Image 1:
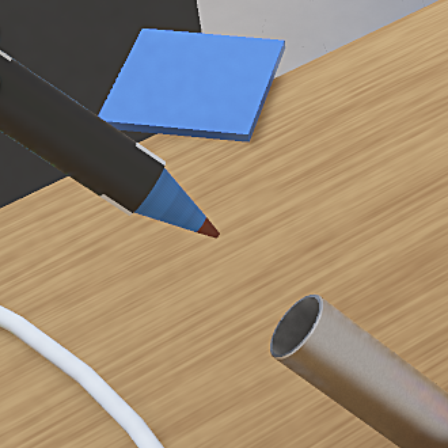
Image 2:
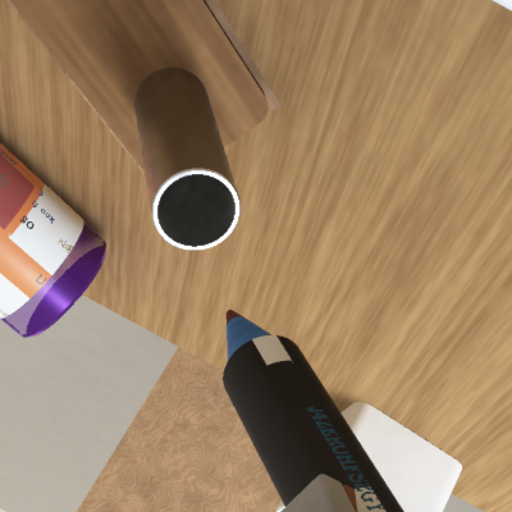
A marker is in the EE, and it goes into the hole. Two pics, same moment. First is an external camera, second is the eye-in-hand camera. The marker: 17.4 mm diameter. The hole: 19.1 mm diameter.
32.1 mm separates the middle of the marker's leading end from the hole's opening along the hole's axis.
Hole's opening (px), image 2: (196, 211)
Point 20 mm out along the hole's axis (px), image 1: (241, 286)
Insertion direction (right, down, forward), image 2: [-0.14, -0.67, 0.73]
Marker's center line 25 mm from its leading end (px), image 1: (140, 184)
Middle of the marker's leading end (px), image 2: (229, 313)
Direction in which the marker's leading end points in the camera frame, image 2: [-0.30, -0.63, 0.72]
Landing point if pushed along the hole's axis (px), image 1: (304, 300)
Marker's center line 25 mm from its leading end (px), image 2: (266, 376)
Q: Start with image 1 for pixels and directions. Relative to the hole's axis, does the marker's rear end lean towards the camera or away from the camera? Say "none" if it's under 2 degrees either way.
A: Away
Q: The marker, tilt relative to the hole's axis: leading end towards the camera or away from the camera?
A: Towards
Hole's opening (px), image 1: (295, 325)
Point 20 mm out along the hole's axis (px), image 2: (206, 253)
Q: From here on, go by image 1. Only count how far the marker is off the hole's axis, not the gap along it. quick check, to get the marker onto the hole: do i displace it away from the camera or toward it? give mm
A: toward the camera, 5.5 mm
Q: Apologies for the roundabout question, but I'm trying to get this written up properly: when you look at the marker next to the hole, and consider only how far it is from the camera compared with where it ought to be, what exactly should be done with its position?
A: Move it closer to the camera
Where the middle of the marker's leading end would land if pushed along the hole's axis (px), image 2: (212, 240)
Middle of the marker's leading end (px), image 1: (218, 235)
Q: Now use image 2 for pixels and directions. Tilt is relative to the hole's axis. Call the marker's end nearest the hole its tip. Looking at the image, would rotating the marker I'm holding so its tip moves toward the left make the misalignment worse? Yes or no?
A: Yes
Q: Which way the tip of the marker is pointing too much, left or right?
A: It points too much to the left.
